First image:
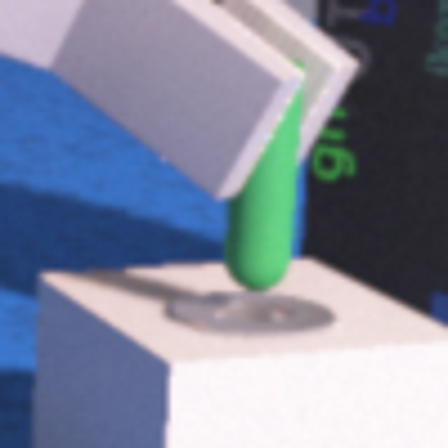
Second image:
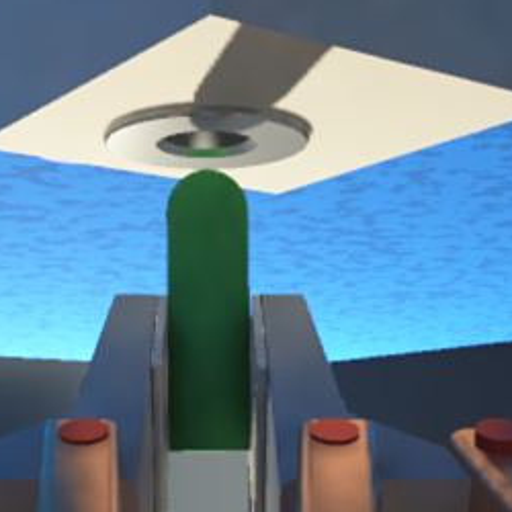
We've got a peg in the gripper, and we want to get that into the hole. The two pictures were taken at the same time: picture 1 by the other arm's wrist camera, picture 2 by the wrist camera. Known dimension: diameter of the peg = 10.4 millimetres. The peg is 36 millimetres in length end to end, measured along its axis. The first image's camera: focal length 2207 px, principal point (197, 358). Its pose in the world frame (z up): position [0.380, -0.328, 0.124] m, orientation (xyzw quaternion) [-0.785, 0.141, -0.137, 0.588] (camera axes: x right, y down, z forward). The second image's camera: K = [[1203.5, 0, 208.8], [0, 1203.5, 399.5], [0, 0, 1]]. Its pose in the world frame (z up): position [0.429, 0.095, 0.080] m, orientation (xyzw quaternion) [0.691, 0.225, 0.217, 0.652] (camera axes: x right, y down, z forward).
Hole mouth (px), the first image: (253, 311)
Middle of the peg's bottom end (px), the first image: (255, 290)
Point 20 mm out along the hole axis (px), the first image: (260, 184)
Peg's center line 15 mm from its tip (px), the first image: (261, 195)
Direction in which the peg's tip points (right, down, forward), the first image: [-0.06, 0.96, 0.27]
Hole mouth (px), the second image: (206, 145)
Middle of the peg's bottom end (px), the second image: (206, 171)
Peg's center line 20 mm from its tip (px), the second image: (208, 327)
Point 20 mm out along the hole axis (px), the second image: (207, 301)
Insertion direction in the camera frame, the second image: [-0.01, -1.00, 0.06]
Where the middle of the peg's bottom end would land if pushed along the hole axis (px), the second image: (206, 145)
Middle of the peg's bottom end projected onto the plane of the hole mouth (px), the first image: (253, 311)
